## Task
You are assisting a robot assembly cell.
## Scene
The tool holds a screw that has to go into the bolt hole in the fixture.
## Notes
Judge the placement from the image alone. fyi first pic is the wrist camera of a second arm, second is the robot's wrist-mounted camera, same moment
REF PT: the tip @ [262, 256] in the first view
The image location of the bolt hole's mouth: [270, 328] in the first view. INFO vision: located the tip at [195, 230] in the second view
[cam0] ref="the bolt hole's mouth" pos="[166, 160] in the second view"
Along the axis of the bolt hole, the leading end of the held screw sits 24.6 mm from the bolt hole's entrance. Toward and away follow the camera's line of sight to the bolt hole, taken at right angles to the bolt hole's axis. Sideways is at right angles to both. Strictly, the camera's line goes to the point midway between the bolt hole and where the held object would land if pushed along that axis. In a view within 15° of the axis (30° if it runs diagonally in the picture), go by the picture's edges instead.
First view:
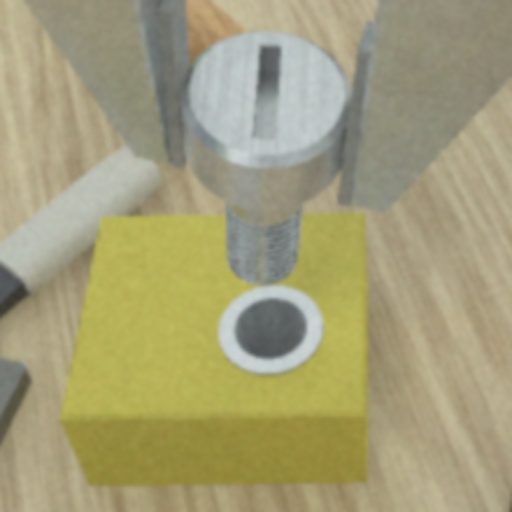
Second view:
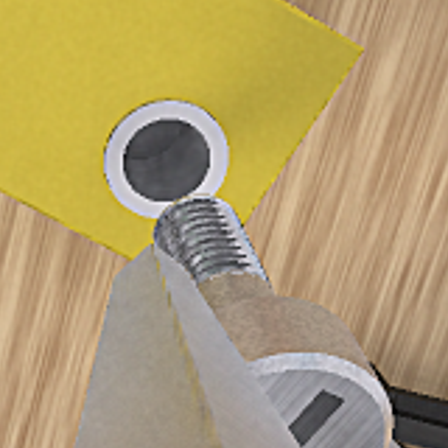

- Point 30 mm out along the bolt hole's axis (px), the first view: [254, 224]
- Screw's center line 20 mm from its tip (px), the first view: [264, 191]
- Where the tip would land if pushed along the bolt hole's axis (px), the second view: [163, 176]
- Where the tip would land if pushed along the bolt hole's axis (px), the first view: [275, 338]
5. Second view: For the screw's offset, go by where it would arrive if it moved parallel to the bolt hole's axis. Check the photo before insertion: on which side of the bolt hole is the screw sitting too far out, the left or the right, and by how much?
The left, 1.6 mm
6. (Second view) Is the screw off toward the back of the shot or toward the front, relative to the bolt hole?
Toward the back
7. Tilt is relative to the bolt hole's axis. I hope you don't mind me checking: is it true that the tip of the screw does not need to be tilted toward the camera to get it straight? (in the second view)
Yes
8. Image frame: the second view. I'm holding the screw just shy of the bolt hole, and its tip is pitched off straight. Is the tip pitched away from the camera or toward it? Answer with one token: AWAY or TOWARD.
TOWARD
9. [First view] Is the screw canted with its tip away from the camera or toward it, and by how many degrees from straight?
Tip away from the camera, 10°
